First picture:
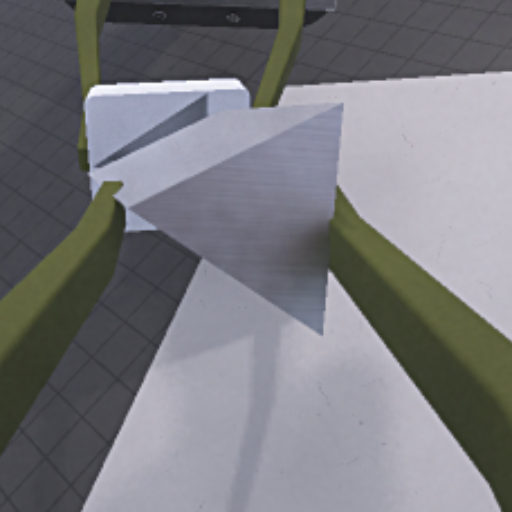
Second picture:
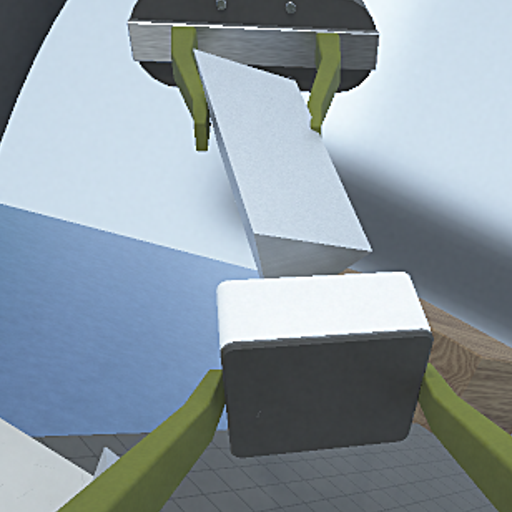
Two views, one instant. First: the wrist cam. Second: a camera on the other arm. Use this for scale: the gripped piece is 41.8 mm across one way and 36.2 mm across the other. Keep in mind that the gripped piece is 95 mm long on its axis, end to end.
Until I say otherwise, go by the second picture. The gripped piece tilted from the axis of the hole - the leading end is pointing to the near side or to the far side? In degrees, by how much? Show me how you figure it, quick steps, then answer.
Leading end at x=300, y=270
50 mm back along its center line: x=263, y=167
If it were straight, that would be at x=283, y=186
The difference has a component of 23.5 px to the near side
At about 2.49 px/mm, that's 23.5 / 2.49 = 9.4 mm
Its back end leans asin(9.4 / 50) = 11° that way, so its leading end points to the far side
Answer: 11° to the far side
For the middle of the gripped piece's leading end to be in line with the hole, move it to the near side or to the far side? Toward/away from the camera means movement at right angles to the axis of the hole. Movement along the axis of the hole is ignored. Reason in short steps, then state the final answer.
The second picture: leading end at x=300, y=270, hole at x=313, y=336
The first picture: leading end at x=173, y=180, hole at x=171, y=161
Let g be the gap along the axis, d the offset away from the second picture's camera, and s the offset to the right in the second picture
s ≈ 0.5 mm
In the second picture it looks 21.6 mm out along the axis: 0.71 g - 0.7 d = 21.6
In the first picture it looks 5.3 mm out along the axis: 0.22 g + 0.94 d - 0.26 s = 5.3
Solving: g = 29.3 mm, d = -1.1 mm
Answer: Far side
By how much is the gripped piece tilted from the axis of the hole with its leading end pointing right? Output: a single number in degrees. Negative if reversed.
6
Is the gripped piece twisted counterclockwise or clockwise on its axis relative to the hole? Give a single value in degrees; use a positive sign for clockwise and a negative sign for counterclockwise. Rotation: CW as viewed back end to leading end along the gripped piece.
9
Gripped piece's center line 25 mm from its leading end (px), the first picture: x=190, y=186
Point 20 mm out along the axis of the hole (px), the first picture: x=174, y=176
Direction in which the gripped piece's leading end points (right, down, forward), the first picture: [-0.26, -0.08, 0.96]
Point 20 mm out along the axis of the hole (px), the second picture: x=303, y=291
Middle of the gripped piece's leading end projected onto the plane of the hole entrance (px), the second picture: x=314, y=333
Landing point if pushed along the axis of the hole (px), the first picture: x=170, y=157
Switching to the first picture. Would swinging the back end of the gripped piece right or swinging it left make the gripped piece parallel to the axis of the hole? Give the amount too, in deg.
8° left
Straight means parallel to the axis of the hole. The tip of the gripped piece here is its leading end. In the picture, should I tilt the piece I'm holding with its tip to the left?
No
